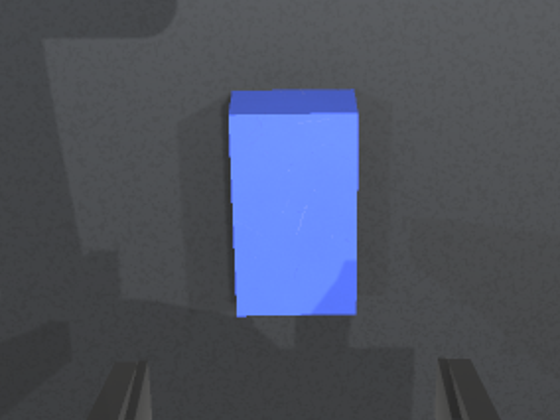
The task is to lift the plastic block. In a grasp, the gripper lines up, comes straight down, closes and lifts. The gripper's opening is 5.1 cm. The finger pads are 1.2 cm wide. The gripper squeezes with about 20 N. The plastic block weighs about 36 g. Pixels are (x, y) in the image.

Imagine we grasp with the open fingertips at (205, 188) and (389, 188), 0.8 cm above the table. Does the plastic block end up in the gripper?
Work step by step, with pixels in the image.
Way in: clear.
The fingers overlap it by 1.3 cm from their tips.
Width at the pads: 3.2 cm
Once gripped, the pads press on it head-on.
Weight: about 36 g
Center of mass: (294, 203), 0.4 cm horizontally from the middle of where it's gripped
The pads can hold that.
Answer: Yes.
